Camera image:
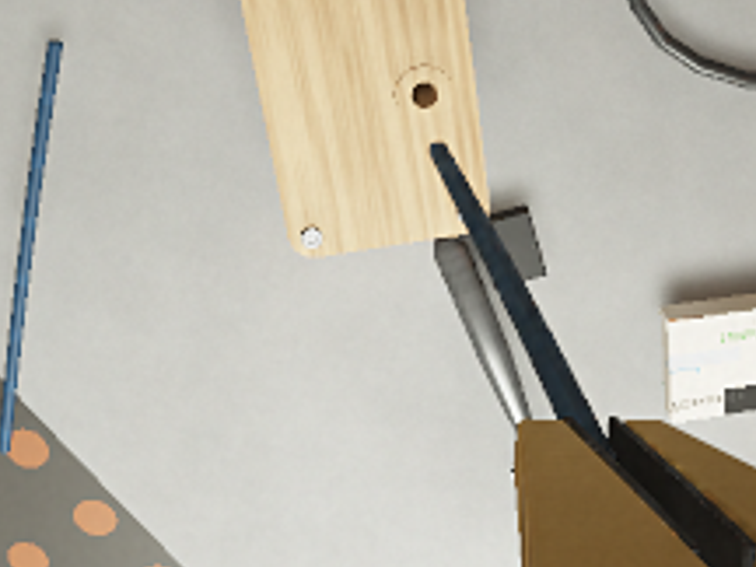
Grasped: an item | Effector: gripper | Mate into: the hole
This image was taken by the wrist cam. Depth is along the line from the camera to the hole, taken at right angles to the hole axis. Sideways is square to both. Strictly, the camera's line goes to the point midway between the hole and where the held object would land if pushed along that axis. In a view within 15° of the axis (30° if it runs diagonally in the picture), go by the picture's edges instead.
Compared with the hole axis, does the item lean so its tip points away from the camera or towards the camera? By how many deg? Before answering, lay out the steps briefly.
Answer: Tip at (438, 150)
50 mm back along its center line: (484, 236)
If it were straight, that would be at (484, 236)
The difference has a component of 0.7 px towards the camera
At about 5.59 px/mm, that's 0.7 / 5.59 = 0.1 mm
Its tail end leans asin(0.1 / 50) = 0° that way
=> 0 deg
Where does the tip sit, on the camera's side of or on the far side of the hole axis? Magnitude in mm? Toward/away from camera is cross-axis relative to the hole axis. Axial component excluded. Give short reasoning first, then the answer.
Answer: Tip at (438, 150), hole at (424, 95)
Gap along the axis ≈ 19.2 mm
Pushed straight in, it lands at (425, 126)
Its miss has a component of 27.5 px away from the camera
Scale that way ≈ 4.29 px/mm
Offset = 27.5 / 4.29 = 6.4 mm
=> 6.4 mm to the far side
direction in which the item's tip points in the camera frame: [0.01, -0.55, 0.84]
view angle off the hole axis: 16 deg
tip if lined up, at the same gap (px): (438, 116)
